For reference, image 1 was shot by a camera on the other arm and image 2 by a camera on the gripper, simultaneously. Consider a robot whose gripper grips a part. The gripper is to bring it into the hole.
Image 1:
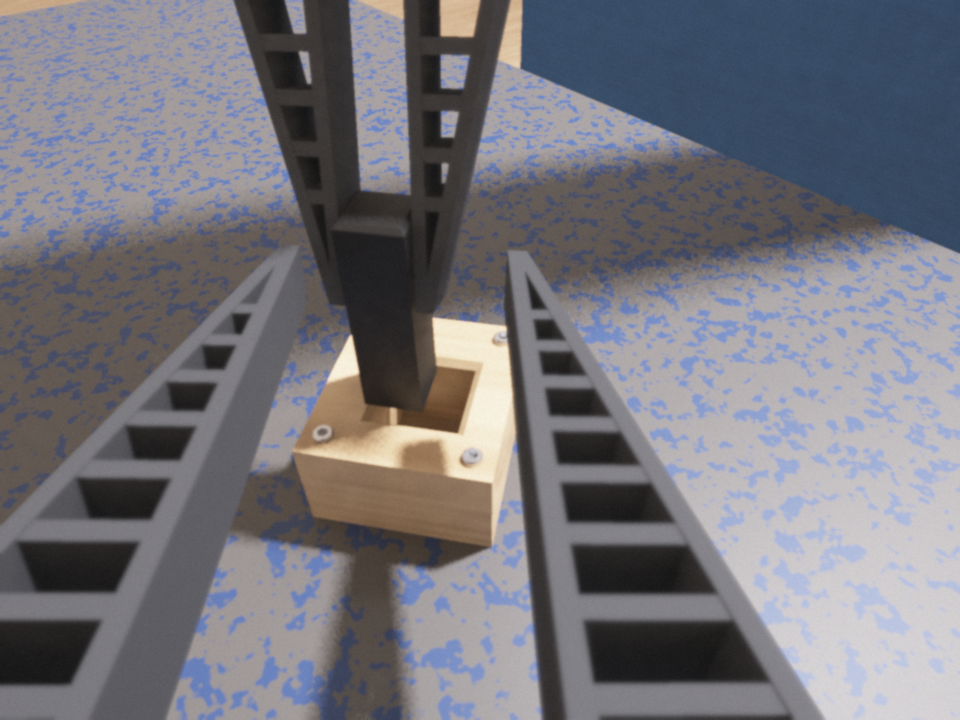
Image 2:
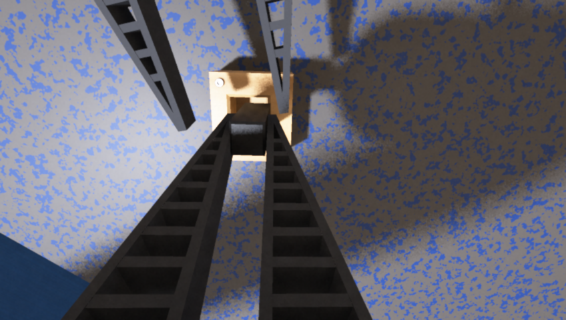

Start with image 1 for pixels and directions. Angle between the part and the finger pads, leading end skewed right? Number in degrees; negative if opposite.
-2

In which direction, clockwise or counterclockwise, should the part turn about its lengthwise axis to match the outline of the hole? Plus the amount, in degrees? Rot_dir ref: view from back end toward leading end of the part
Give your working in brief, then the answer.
Across its leading end, its midline runs from (378, 386) to (426, 393)
Matched to the hole, that would run from (378, 386) to (426, 393)
So it's rolled about 0°
Answer: 0 deg

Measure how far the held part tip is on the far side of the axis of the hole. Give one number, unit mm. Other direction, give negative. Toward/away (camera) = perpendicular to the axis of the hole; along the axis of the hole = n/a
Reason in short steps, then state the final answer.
Image 1: leading end at (402, 389), hole at (424, 390)
Image 2: leading end at (258, 115), hole at (248, 116)
Let g be the gap along the axis, d the offset away from image 1's camera, and s the offset to the right in image 1
s ≈ -5.4 mm
In image 1 it looks 0.7 mm out along the axis: 0.69 g + 0.72 d + 0.02 s = 0.7
In image 2 it looks 4.2 mm across the axis (right is positive): 0.78 d - 0.63 s = 4.2
Solving: g = 0.1 mm, d = 1.0 mm
Answer: 1.0

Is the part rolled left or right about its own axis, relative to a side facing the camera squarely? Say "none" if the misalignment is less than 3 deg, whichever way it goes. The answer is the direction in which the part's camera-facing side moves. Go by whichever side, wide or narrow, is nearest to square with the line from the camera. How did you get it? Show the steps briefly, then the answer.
Across its leading end, its midline runs from (378, 386) to (426, 393)
Square to the camera, that would run from (377, 393) to (427, 386)
So it's rolled about 22° left
Answer: Left

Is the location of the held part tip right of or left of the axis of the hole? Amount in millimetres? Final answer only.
Left, 5.4 mm

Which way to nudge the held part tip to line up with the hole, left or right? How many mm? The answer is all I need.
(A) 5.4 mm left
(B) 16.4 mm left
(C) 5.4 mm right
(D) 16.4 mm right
C
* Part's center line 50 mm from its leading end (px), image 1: (378, 210)
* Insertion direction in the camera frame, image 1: [0.01, 0.72, 0.69]
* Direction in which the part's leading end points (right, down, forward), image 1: [0.01, 0.72, 0.69]
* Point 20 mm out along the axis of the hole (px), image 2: (244, 124)
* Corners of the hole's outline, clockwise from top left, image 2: (229, 97), (267, 98), (267, 135), (230, 134)
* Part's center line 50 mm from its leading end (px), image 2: (247, 139)
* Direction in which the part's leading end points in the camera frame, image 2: [0.00, -0.35, 0.94]
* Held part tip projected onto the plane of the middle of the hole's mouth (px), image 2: (258, 115)
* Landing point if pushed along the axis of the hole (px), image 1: (402, 390)

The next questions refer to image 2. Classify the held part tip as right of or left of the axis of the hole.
Right
